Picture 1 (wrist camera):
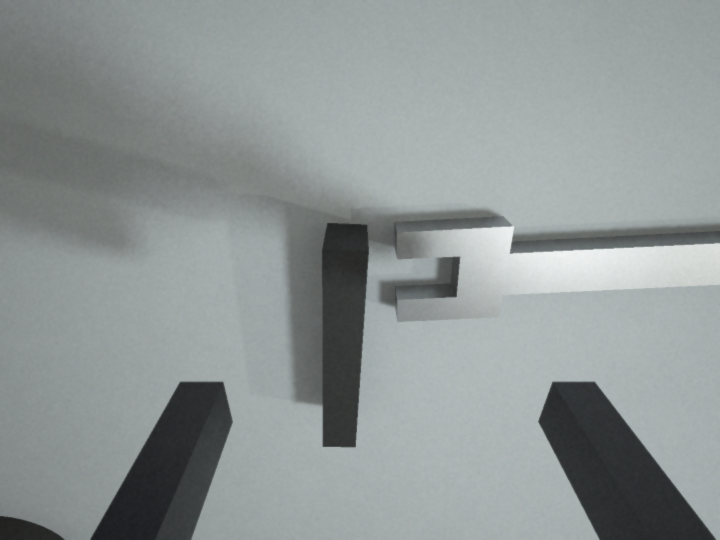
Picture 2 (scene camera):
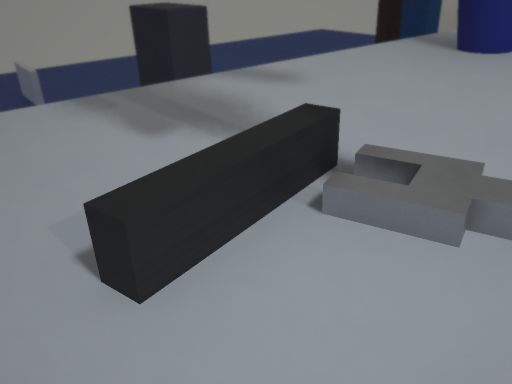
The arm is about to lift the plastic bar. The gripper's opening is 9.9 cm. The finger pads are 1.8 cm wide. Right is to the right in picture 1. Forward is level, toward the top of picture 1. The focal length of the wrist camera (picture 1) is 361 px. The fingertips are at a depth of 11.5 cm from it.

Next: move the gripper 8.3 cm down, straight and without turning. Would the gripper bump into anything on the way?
Yes.

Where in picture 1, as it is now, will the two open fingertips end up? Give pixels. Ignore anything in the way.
(279, 270) and (470, 270)

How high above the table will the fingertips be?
-0.6 cm
